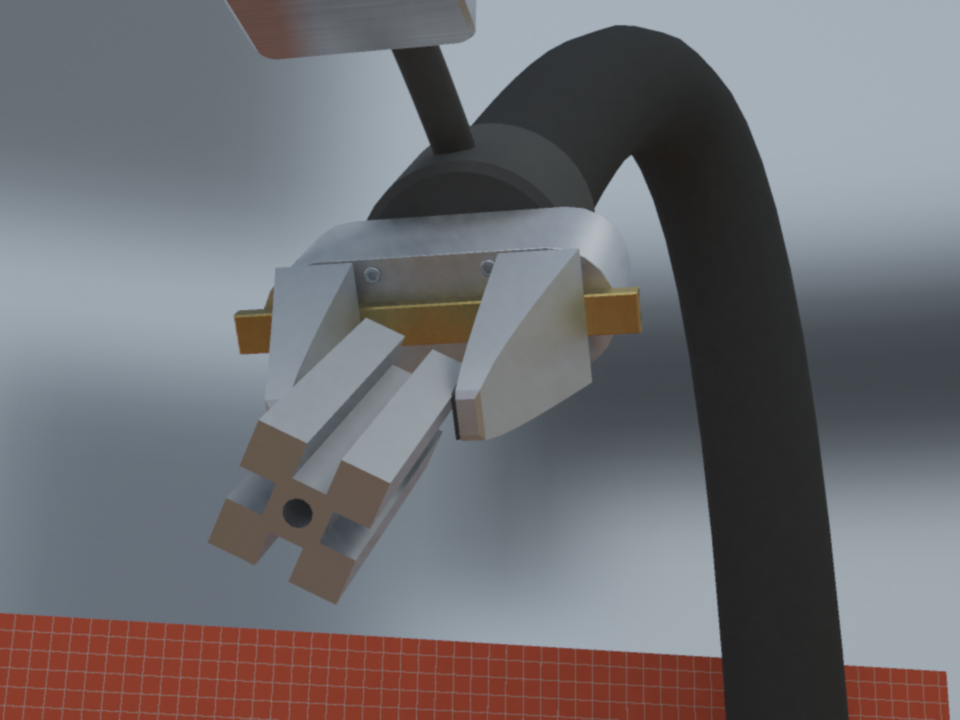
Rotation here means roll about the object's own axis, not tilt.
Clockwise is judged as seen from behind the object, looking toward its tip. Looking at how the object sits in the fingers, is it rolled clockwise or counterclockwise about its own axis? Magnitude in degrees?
counterclockwise, 29°

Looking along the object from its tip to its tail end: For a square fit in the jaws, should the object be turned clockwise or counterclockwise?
counterclockwise

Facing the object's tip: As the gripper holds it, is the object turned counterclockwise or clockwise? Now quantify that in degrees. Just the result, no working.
clockwise, 29°

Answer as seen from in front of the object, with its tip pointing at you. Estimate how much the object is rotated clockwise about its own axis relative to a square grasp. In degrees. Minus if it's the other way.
29
